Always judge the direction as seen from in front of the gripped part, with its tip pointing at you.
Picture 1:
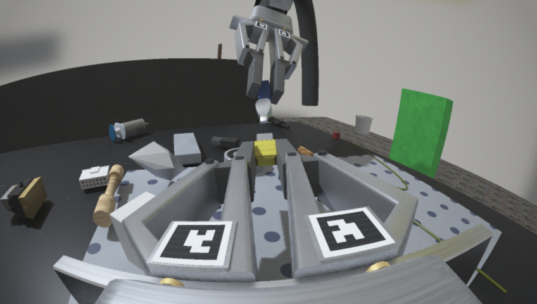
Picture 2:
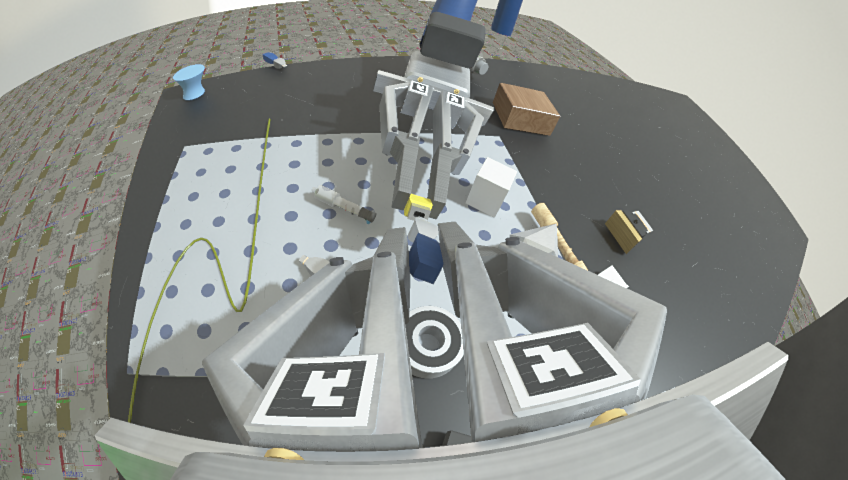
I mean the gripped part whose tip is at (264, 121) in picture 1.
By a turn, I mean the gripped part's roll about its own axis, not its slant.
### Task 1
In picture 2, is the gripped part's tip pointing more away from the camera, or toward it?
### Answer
Away
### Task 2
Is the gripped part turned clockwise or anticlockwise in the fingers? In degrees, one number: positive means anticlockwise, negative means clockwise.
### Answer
31
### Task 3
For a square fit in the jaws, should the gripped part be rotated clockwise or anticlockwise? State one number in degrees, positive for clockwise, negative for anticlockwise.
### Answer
31
